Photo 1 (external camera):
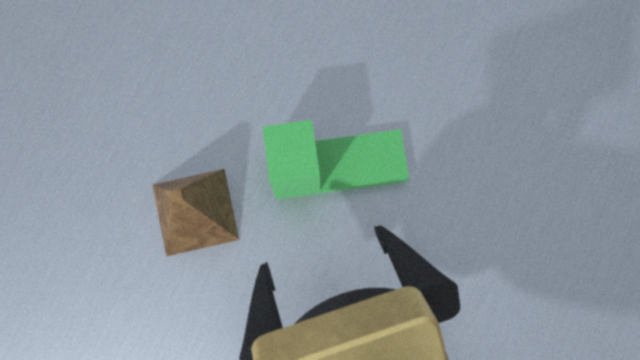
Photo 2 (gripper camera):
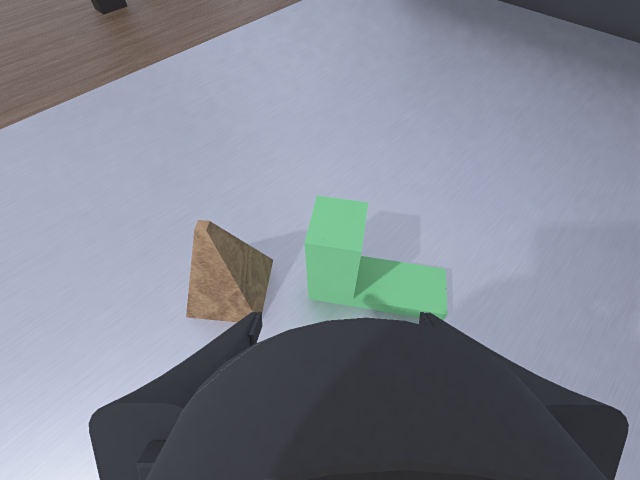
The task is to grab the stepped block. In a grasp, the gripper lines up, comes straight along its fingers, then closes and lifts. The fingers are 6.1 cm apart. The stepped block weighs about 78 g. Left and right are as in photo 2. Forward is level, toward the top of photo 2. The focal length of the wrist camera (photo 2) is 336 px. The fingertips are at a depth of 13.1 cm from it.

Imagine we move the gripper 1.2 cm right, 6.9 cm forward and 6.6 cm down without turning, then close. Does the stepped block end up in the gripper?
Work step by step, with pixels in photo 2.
Open fingertips: [304, 257] and [395, 257]
Their height above the table: 1.7 cm
Way in: clear.
The fingers overlap it by 3.8 cm from their tips.
Width at the pads: 3.1 cm
Once gripped, the pads press on it about 10° from head-on.
Weight: about 78 g
Center of mass: [352, 263]
The pads can hold that.
Answer: Yes

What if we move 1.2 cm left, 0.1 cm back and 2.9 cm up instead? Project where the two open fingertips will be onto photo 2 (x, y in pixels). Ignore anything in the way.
[212, 287] and [404, 287]

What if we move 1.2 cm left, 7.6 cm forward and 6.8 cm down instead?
[269, 250] and [358, 250]

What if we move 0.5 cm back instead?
[261, 331] and [421, 331]

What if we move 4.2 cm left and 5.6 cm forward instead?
[185, 208] and [311, 208]
